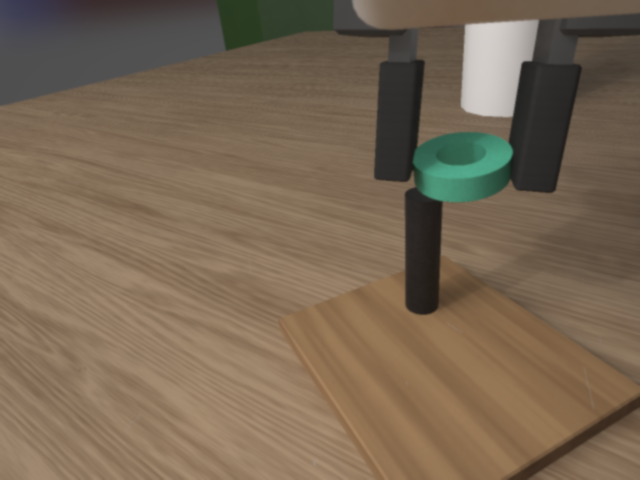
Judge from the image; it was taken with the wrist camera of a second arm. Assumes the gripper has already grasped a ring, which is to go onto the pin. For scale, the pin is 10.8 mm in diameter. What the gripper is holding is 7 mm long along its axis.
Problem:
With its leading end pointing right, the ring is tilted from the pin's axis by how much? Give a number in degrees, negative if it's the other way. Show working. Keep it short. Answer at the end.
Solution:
Leading end at (461, 177)
10 mm back along its center line: (460, 141)
If it were straight, that would be at (463, 139)
The difference has a component of 3.0 px left
At about 4.29 px/mm, that's 3.0 / 4.29 = 0.7 mm
Its top leans asin(0.7 / 10) = 4° that way, so its leading end points right
So: +4
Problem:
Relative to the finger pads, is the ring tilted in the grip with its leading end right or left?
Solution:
right
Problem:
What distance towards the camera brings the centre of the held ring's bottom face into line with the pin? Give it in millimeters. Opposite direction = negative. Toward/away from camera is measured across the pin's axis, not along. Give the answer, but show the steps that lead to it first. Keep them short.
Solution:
Leading end at (461, 177), pin at (423, 193)
Gap along the axis ≈ 8.7 mm
Pushed straight on, it lands at (459, 207)
Its miss has a component of 13.3 px towards the camera
Scale that way ≈ 1.58 px/mm
Offset = 13.3 / 1.58 = 8.4 mm
So: -8.4
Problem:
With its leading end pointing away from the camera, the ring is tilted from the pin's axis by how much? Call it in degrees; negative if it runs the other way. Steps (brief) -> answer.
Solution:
If it were straight, the ring would be seen about 67° from end-on
It's seen about 59° from end-on
Its top leans 67 - 59 = 8° towards the camera, so its leading end points away from the camera
So: +8
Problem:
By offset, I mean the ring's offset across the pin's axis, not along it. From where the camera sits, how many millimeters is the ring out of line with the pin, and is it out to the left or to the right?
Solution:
9.6 mm, to the right
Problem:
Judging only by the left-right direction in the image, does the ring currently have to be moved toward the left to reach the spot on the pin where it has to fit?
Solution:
Yes
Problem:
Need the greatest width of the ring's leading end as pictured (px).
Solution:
97 px
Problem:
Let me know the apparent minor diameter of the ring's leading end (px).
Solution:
48 px
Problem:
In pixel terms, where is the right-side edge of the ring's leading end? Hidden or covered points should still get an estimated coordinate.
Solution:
(510, 174)
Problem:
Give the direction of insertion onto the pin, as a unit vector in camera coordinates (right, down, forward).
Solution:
[0.10, 0.86, 0.50]
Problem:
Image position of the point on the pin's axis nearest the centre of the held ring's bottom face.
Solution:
(424, 165)
